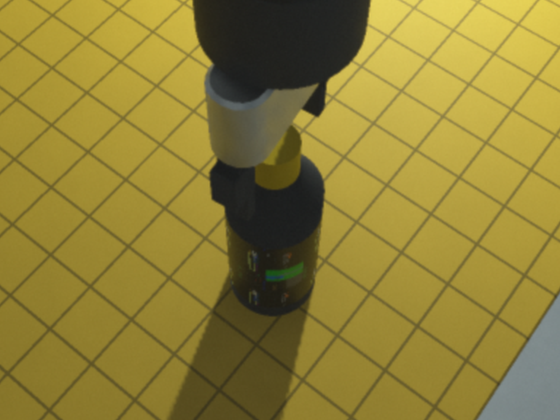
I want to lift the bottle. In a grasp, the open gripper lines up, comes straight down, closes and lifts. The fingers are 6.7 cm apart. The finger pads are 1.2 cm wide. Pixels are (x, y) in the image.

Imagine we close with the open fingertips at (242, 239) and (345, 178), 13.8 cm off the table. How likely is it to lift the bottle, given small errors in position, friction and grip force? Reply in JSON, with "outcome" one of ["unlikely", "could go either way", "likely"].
{"outcome": "unlikely"}
